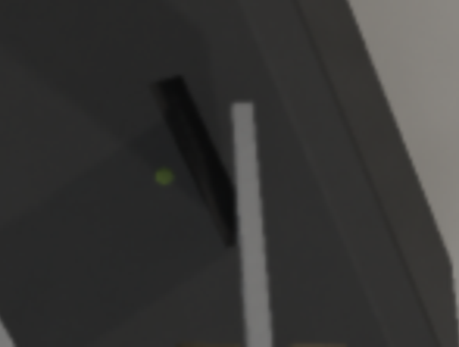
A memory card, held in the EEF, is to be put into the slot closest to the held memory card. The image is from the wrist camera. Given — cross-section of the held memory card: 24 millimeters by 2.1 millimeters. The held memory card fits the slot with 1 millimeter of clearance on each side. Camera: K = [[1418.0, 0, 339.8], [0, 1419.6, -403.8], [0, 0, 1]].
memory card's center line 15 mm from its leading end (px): (254,299)
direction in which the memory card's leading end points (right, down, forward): [-0.12, -0.46, 0.88]
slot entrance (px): (204,164)
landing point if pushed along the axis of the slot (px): (246,157)
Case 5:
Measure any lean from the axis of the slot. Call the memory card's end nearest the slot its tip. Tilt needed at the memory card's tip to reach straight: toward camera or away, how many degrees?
Away, 4°
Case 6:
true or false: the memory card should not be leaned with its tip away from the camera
false
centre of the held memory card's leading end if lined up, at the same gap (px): (202,185)
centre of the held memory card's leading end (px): (245,179)
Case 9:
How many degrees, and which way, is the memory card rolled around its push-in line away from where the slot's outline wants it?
17° clockwise.
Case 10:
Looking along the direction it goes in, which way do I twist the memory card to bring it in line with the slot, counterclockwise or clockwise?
Twist it 17° counterclockwise.
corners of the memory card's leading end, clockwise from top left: (232,102), (251,100), (258,251), (239,253)
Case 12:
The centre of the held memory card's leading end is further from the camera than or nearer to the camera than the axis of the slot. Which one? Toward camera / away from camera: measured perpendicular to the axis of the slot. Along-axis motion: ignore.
nearer
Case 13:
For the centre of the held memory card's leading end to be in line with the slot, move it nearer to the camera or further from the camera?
further
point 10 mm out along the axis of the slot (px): (198,234)
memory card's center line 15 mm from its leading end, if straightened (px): (240,293)
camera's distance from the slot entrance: 17.5 cm
